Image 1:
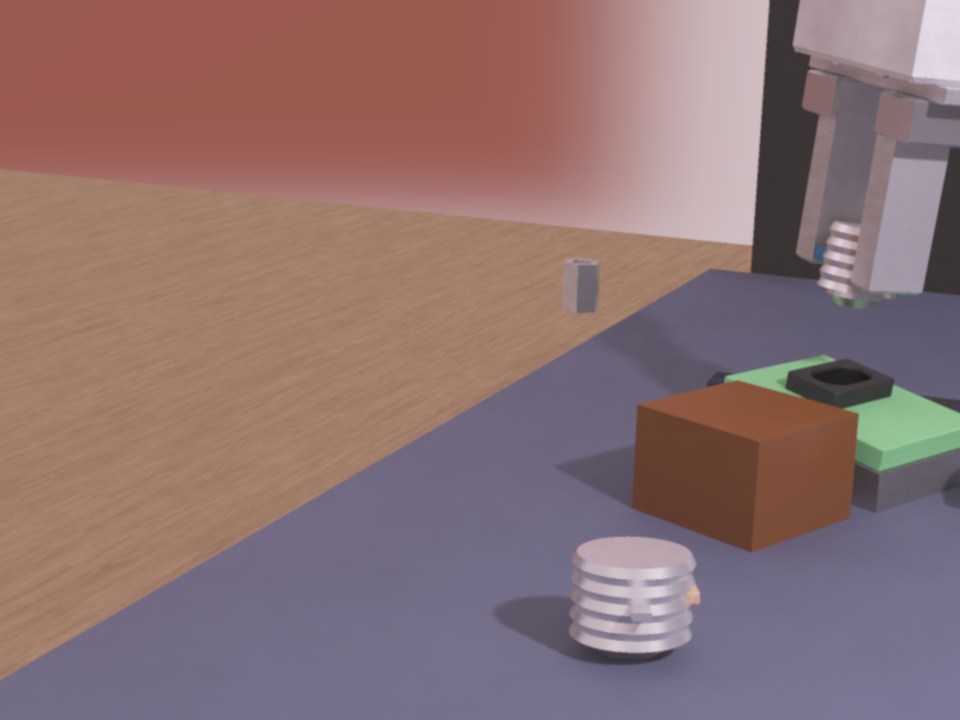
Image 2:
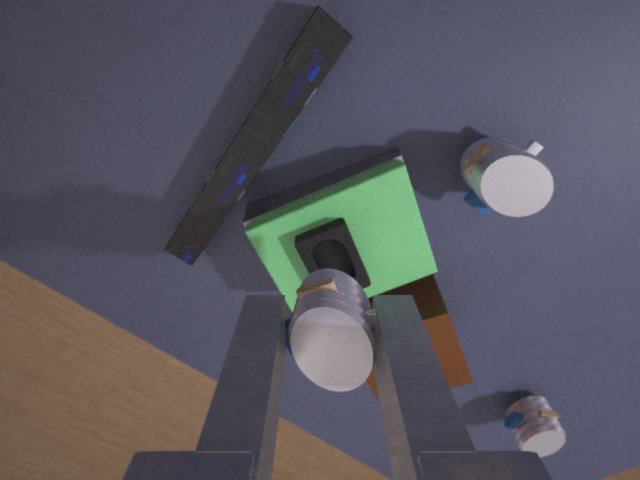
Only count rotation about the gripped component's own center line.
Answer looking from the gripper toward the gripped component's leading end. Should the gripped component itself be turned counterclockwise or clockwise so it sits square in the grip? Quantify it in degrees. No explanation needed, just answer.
Clockwise, 21°

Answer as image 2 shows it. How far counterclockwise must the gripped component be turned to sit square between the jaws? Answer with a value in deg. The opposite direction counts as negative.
-21

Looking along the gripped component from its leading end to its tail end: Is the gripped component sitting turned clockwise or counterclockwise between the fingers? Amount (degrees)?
Clockwise, 21°

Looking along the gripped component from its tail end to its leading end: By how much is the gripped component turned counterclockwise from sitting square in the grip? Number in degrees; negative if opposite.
21
